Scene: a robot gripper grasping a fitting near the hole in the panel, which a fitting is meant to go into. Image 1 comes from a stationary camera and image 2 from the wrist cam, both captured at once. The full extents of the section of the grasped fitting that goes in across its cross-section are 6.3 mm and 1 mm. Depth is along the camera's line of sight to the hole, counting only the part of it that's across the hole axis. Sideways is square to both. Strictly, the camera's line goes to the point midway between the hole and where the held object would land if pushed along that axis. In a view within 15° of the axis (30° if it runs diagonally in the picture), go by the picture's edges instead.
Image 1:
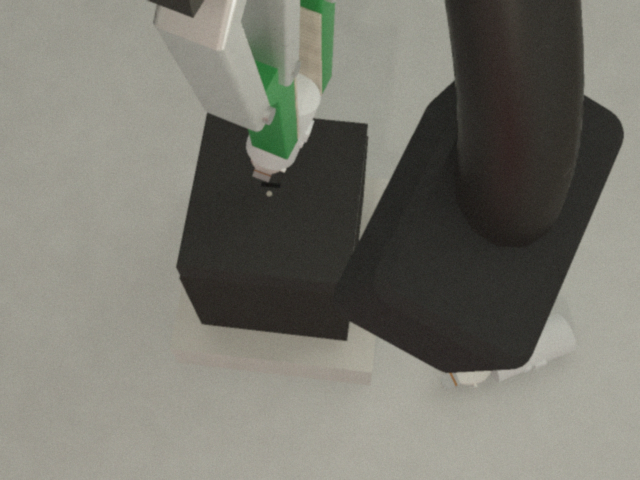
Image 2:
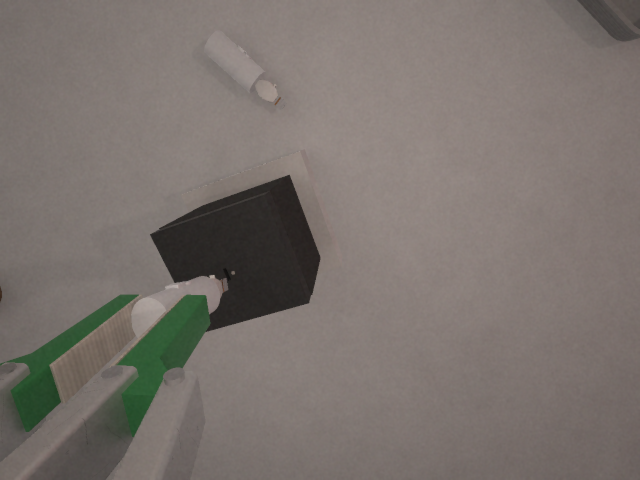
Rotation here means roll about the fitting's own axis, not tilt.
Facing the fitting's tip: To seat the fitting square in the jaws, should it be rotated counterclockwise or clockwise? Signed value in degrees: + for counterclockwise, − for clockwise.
+8
